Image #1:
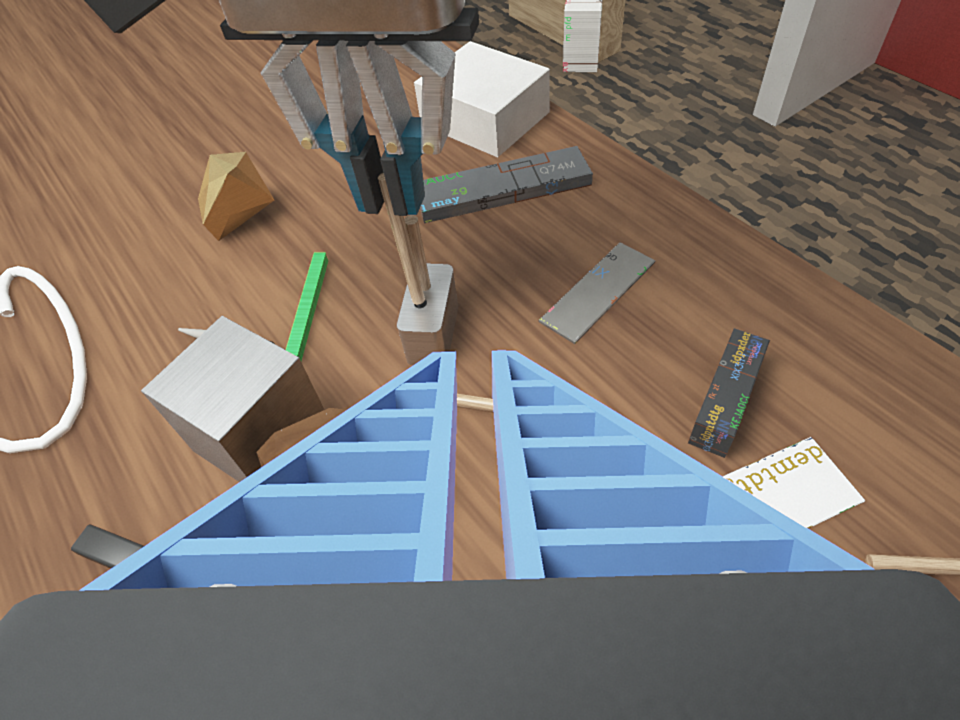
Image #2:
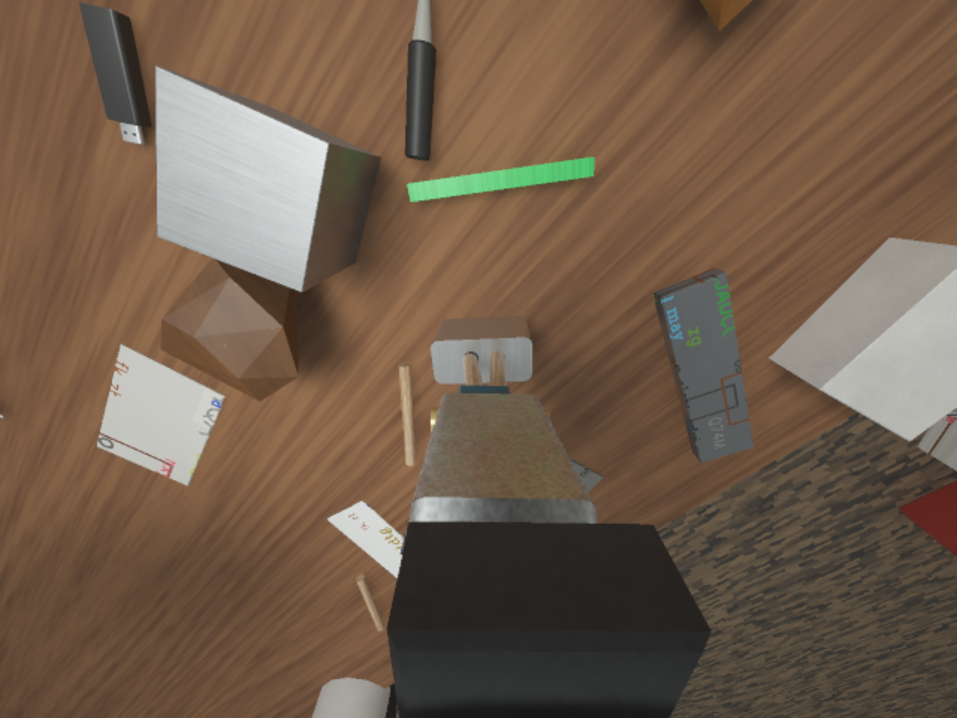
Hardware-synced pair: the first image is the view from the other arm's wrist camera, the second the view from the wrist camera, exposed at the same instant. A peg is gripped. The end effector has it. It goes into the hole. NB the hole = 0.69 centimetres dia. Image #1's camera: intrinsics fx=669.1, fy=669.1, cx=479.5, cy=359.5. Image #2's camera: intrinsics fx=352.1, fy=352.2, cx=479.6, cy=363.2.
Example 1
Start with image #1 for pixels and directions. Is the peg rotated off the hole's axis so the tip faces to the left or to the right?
Right
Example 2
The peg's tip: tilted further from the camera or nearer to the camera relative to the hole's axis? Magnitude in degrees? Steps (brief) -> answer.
Tip at (418, 300)
50 mm back along its center line: (396, 216)
If it were straight, that would be at (402, 225)
The difference has a component of 11.1 px further from the camera
At about 1.48 px/mm, that's 11.1 / 1.48 = 7.5 mm
Its tail end leans asin(7.5 / 50) = 9° that way, so its tip points nearer to the camera
Answer: 9° nearer
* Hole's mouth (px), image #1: (420, 303)
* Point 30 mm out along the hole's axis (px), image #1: (411, 261)
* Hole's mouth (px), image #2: (471, 358)
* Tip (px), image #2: (470, 360)
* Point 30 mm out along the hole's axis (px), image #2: (467, 392)
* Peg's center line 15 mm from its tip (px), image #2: (472, 373)
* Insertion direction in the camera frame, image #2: [0.03, -0.45, 0.89]
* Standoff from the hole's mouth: 3.0 mm
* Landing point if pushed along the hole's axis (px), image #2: (470, 357)
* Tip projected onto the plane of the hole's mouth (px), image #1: (419, 303)
